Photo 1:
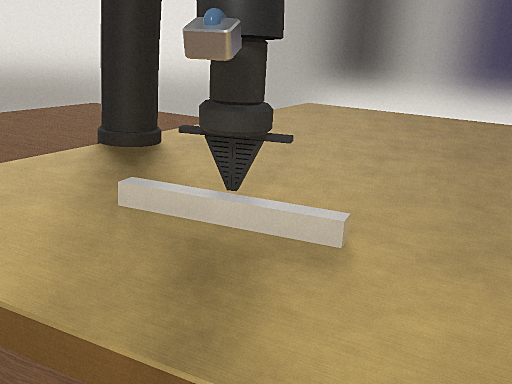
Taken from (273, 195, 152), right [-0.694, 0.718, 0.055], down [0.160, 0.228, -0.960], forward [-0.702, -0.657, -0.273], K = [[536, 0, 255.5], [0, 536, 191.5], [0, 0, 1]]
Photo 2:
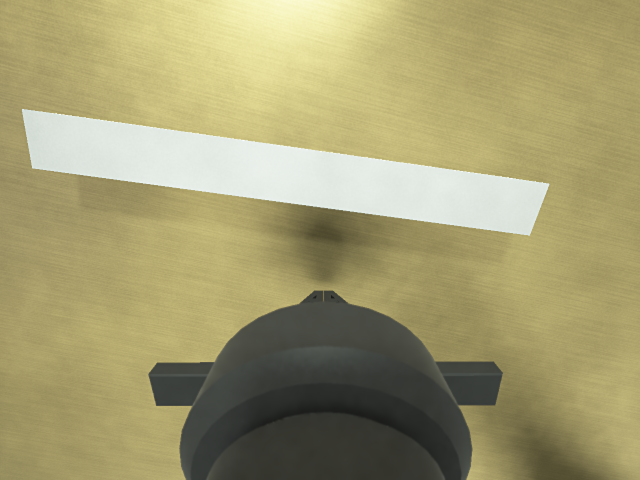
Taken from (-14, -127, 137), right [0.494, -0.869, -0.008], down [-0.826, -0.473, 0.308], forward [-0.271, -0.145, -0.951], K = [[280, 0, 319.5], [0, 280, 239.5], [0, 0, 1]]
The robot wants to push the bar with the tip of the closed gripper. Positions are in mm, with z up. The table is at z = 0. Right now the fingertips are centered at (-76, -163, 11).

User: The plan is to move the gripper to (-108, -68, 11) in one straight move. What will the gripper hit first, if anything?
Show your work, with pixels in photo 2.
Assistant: Path of the gripper's tip: (323, 298) to (122, 262)
Height above the table: 11 mm to 11 mm
Nothing is in the way.
Answer: Nothing

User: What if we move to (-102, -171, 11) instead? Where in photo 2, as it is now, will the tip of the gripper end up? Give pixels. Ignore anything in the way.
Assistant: (313, 342)

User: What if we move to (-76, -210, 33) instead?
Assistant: (413, 369)

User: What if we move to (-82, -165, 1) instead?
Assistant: (322, 298)

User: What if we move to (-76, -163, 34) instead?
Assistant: (323, 325)

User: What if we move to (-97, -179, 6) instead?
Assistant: (330, 335)
